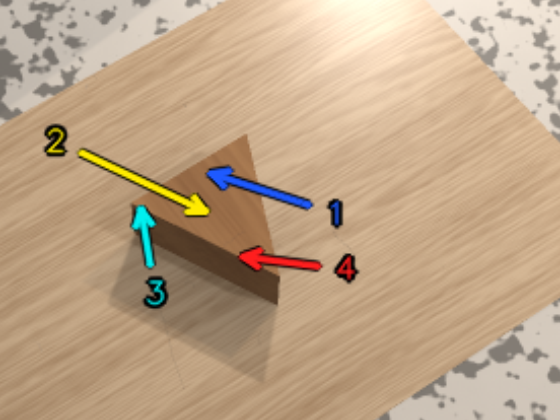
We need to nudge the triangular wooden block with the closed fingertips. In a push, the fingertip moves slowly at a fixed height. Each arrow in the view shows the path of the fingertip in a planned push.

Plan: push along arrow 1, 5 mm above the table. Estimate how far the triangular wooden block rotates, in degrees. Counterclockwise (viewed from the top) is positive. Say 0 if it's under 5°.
41

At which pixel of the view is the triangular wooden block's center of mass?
(219, 218)

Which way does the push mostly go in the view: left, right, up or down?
left

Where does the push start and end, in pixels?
From (308, 204) to (211, 173)
